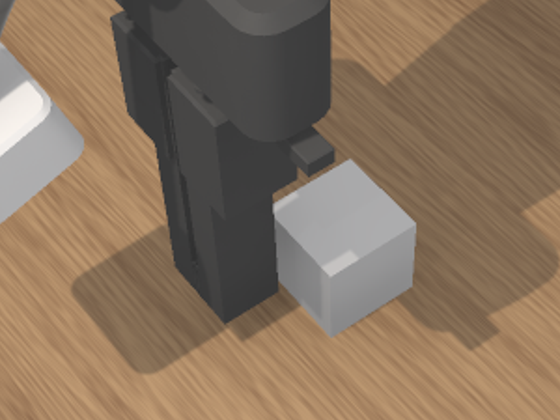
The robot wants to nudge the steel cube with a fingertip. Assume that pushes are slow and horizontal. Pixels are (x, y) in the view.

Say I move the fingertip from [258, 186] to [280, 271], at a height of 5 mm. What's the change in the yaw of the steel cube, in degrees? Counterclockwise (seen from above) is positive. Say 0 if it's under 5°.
20
